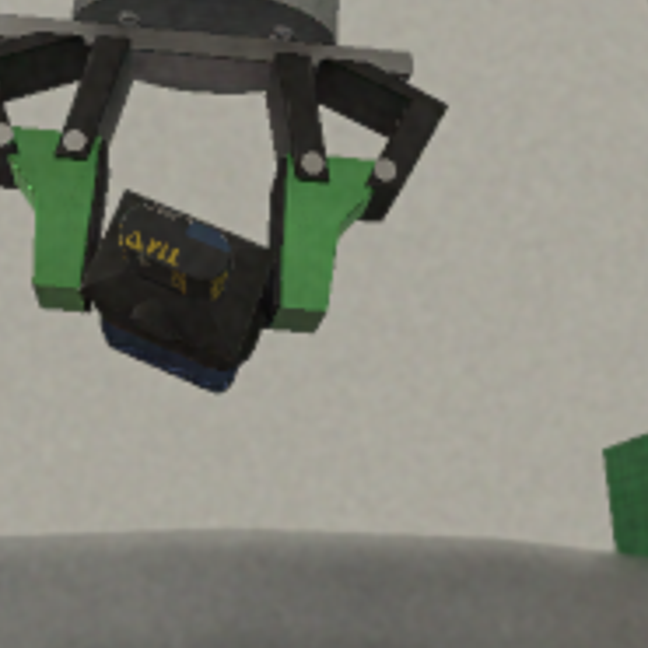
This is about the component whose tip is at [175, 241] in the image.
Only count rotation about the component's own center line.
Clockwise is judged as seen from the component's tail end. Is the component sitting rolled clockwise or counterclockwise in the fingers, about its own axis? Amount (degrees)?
Counterclockwise, 18°
